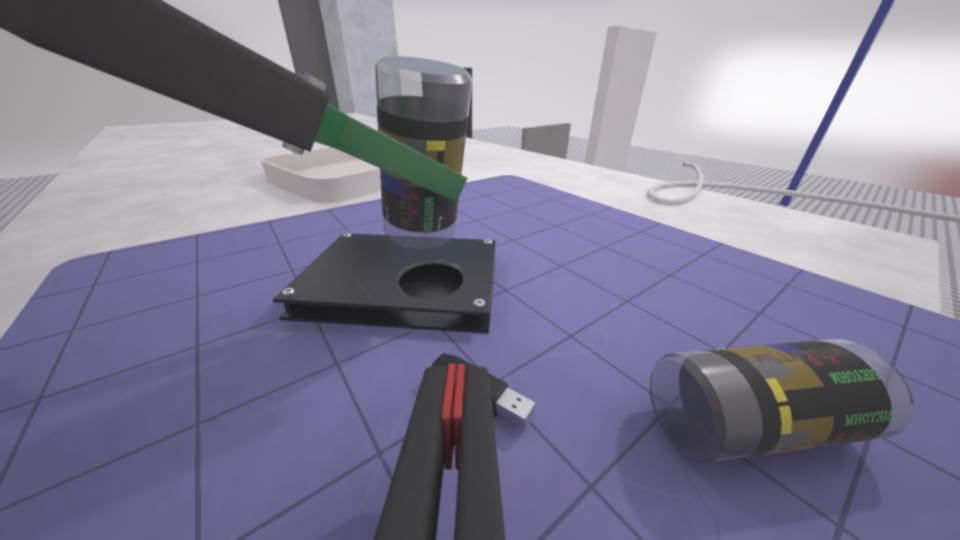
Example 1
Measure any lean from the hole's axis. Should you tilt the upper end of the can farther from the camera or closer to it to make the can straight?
farther
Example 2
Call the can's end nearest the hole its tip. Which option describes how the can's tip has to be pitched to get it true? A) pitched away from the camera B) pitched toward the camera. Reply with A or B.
B
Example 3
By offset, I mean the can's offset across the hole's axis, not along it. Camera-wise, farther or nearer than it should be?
Nearer
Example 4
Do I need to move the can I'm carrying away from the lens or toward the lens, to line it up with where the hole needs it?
I need to move it away from the lens.
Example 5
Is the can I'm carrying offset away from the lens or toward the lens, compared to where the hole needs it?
It's offset toward the lens.
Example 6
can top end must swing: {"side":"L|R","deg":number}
{"side":"L","deg":6}
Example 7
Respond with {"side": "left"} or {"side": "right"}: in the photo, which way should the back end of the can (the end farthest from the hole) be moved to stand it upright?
{"side": "left"}
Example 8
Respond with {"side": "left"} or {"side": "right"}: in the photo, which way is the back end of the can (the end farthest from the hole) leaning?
{"side": "right"}
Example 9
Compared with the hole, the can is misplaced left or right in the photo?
Left
